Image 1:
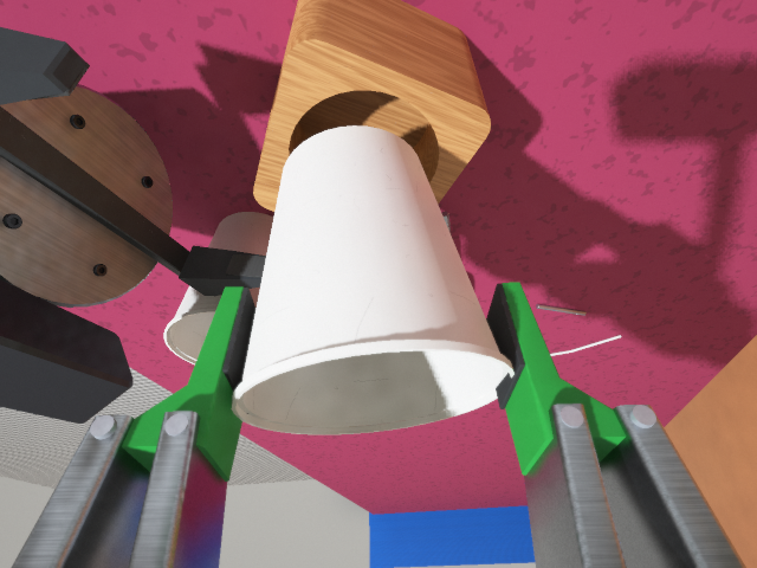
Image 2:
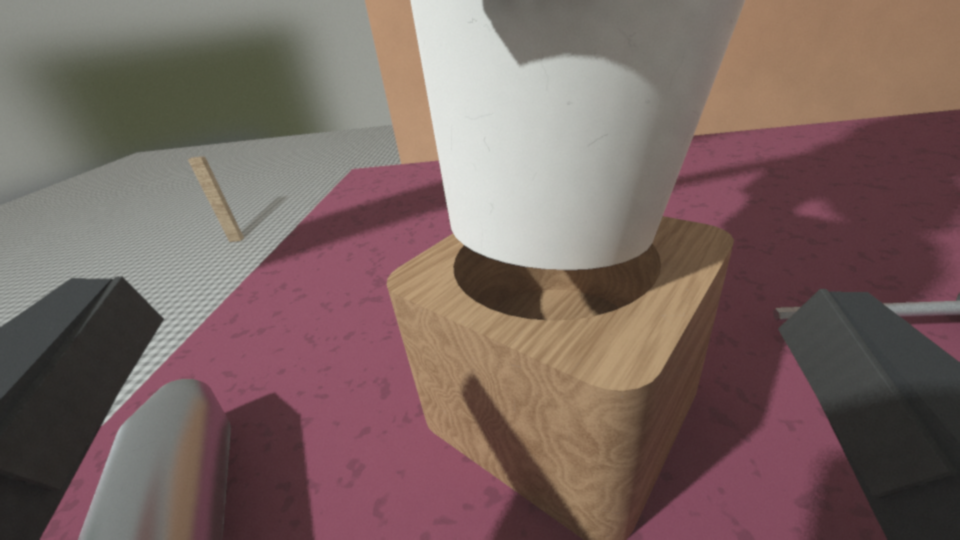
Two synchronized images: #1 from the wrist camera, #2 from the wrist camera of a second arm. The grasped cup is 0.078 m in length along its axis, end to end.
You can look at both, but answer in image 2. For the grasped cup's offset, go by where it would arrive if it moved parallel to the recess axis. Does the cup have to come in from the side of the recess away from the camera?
No

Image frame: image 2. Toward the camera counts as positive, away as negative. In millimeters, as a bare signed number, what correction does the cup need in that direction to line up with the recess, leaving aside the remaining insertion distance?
-4.0

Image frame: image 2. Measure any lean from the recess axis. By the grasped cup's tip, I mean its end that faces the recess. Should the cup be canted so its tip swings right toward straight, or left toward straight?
Right

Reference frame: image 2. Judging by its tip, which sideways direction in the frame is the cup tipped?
Left

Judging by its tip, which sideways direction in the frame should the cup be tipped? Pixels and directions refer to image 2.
Right

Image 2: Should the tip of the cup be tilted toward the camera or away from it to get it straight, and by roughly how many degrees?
Away from the camera, 4°

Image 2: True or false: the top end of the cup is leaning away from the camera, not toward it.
True

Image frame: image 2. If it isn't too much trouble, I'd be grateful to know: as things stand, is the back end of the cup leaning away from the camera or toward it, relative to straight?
Away

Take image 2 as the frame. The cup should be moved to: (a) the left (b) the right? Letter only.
b
